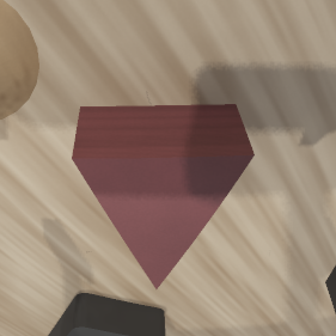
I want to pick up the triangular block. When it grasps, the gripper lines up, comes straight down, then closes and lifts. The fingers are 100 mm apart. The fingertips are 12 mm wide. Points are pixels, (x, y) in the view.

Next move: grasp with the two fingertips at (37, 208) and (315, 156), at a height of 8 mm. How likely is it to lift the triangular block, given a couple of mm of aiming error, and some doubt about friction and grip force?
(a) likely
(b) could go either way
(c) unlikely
a
